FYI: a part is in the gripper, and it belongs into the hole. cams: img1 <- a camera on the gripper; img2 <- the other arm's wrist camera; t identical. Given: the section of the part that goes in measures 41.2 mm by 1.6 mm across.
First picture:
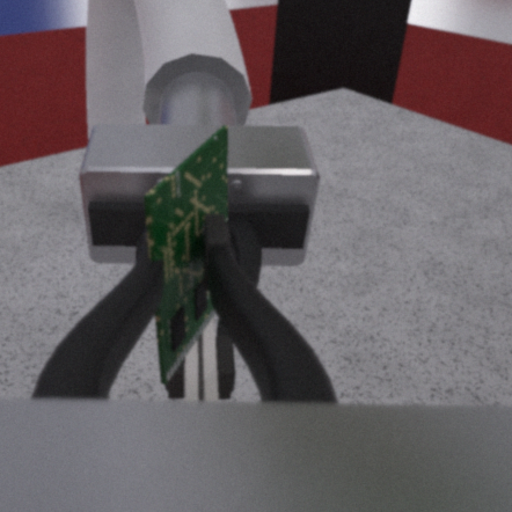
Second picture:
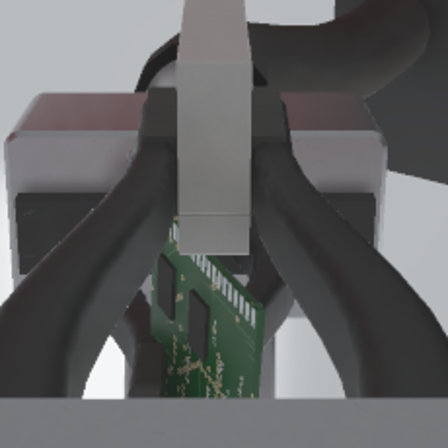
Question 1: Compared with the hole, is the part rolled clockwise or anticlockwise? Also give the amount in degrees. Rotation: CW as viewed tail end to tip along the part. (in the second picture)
29° clockwise

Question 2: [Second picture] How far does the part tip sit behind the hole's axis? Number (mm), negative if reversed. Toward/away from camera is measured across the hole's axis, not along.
4

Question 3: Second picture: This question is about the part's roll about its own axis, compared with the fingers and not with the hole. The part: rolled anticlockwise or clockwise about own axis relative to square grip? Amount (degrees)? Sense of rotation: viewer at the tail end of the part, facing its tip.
29° clockwise

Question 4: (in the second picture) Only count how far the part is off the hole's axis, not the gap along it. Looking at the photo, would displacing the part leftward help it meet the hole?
No

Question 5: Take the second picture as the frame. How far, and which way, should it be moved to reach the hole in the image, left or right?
2 mm right

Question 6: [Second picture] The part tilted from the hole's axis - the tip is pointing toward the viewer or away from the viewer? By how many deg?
4° toward

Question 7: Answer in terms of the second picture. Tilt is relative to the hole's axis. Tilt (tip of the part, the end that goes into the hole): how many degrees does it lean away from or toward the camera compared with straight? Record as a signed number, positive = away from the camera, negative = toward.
-4°
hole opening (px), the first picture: (200, 362)
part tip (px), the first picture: (196, 337)
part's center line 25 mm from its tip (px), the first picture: (194, 278)
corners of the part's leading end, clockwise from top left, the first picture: (222, 297), (226, 298), (165, 385), (161, 383)
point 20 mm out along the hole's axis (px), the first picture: (202, 316)
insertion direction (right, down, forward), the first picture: [-0.01, 0.87, 0.48]
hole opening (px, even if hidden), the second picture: (214, 186)
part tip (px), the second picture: (204, 248)
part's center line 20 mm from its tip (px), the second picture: (200, 335)
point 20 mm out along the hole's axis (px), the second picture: (214, 284)
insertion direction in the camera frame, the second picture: [0.00, -0.94, -0.34]
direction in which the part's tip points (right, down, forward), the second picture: [0.04, -0.91, -0.40]
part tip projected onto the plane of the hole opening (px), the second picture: (204, 177)
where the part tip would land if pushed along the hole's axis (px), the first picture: (195, 370)

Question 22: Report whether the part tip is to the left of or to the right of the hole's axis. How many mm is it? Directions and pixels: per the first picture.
2 mm left

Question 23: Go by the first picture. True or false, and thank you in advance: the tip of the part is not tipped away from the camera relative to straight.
False

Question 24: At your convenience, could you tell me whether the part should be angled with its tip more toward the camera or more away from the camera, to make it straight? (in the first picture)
Toward
